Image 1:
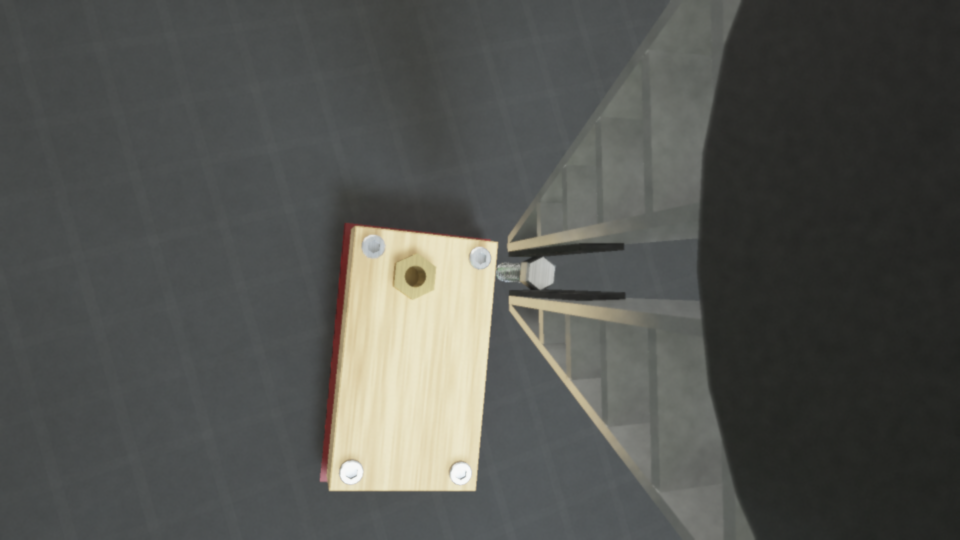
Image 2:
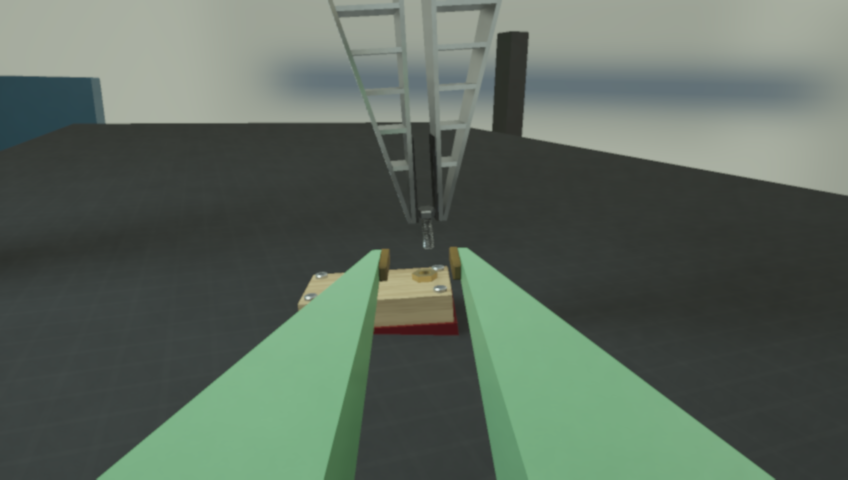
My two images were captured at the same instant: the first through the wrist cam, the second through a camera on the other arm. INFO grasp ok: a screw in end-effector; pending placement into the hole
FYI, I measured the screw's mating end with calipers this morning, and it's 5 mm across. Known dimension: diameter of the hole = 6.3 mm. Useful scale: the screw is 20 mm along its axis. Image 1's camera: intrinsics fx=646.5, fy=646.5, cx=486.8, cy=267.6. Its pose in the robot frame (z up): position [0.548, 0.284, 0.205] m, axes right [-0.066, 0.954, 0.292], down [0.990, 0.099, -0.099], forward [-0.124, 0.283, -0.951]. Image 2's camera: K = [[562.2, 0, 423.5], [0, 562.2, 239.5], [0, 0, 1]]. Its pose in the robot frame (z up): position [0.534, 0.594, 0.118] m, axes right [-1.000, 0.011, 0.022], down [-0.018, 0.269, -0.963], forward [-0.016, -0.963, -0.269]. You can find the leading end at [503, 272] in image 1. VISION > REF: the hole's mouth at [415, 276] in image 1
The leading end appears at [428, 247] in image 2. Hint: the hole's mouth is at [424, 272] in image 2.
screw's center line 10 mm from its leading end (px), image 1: [521, 272]
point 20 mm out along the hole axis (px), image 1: [429, 276]
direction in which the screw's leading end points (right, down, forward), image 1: [-0.43, -0.01, 0.90]
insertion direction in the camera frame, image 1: [-0.29, 0.02, 0.96]
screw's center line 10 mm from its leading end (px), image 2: [427, 227]
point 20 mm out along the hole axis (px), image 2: [422, 235]
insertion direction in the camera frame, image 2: [0.06, 0.96, 0.27]
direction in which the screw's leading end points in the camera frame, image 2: [0.07, 0.91, 0.42]
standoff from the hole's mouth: 19.6 mm
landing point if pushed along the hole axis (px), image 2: [431, 285]
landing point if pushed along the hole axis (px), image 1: [483, 272]
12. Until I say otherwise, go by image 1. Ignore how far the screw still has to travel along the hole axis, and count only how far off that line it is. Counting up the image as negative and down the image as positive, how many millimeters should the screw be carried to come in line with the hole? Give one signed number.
+1.2 mm
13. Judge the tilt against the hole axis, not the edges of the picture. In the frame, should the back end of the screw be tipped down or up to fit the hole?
up
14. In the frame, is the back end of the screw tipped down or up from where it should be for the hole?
down
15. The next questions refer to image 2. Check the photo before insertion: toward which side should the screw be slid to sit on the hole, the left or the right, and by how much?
The left, 3.0 mm
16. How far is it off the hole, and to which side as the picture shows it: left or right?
3.0 mm to the right
